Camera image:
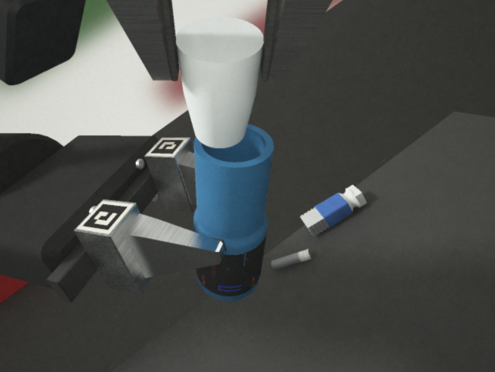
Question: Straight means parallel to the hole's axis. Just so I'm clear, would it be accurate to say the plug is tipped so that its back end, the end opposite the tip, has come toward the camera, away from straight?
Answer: Yes
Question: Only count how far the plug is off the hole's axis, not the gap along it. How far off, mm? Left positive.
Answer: 5 mm
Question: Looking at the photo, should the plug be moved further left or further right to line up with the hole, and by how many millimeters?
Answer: Further right, 5 mm
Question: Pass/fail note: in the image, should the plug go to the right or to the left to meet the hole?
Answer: To the right
